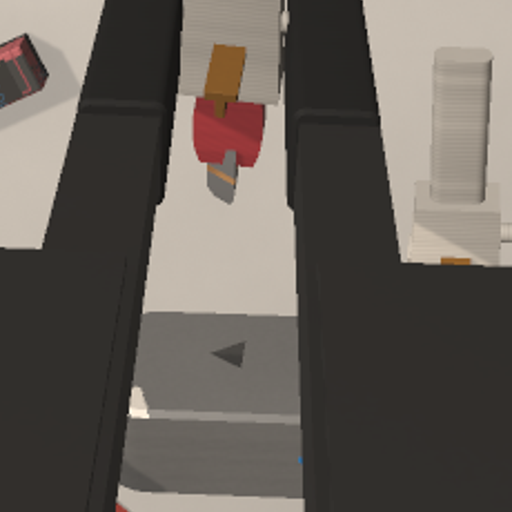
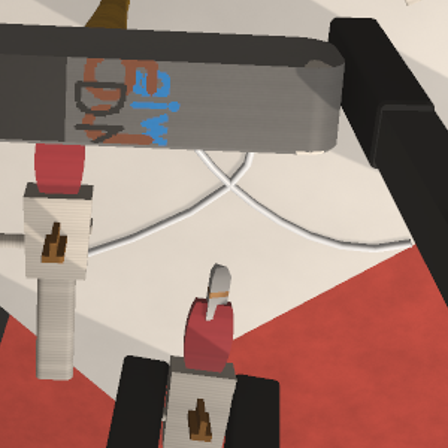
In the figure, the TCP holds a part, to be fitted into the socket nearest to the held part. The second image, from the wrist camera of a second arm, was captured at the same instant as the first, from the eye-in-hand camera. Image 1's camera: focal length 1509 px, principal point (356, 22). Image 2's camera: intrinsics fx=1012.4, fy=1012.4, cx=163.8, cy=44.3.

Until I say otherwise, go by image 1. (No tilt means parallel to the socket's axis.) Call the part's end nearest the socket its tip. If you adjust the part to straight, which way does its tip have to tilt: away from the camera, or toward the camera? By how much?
Toward the camera, 7.5 degrees
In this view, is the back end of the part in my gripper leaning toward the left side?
No
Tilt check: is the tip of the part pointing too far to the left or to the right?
left
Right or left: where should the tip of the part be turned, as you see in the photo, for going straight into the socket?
right
